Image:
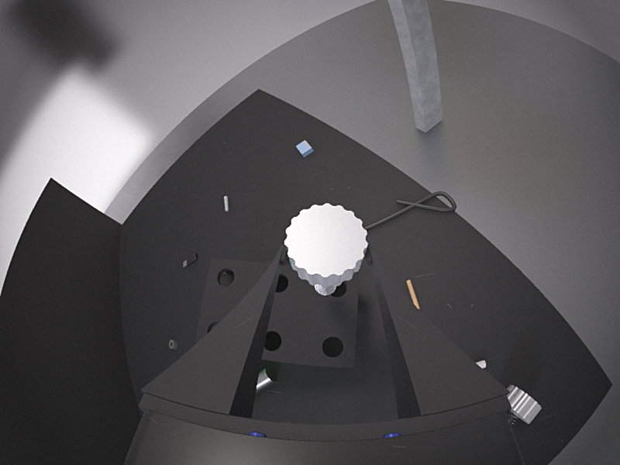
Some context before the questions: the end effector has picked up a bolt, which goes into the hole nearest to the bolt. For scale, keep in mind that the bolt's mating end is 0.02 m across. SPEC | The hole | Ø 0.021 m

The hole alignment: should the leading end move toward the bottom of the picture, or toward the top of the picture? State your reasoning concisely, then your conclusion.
Leading end at (325, 285), hole at (336, 287)
Gap along the axis ≈ 28.7 mm
Pushed straight in, it lands at (325, 292)
Its miss has a component of 4.9 px toward the bottom of the picture
Scale that way ≈ 0.95 px/mm
Offset = 4.9 / 0.95 = 5.2 mm
Answer: Up
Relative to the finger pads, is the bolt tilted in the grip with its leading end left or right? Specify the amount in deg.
0 deg
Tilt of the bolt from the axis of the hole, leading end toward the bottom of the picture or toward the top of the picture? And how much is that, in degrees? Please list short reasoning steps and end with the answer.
Leading end at (325, 285)
50 mm back along its center line: (325, 264)
If it were straight, that would be at (325, 267)
The difference has a component of 3.2 px toward the top of the picture
At about 1.31 px/mm, that's 3.2 / 1.31 = 2.4 mm
Its tail end leans asin(2.4 / 50) = 3° that way, so its leading end points toward the bottom of the picture
Answer: 3 deg down
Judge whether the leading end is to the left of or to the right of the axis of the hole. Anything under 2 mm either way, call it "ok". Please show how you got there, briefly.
Leading end at (325, 285), hole at (336, 287)
Gap along the axis ≈ 28.7 mm
Pushed straight in, it lands at (325, 292)
Its miss has a component of 11.1 px left
Scale that way ≈ 0.98 px/mm
Offset = 11.1 / 0.98 = 11.3 mm
Answer: Left
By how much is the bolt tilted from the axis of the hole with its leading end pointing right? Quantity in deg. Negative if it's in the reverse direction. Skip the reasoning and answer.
-1
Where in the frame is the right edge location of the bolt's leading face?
(335, 285)
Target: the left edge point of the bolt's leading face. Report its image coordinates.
(315, 285)
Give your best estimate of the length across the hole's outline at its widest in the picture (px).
20
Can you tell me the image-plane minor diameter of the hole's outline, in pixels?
20
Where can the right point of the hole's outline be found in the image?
(347, 287)
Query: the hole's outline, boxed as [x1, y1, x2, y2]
[326, 277, 347, 297]
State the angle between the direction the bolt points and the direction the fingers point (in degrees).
56
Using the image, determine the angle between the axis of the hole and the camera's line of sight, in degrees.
14
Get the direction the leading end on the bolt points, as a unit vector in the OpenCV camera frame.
[0.01, 0.48, 0.88]
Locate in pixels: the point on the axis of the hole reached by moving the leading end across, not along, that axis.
(338, 279)
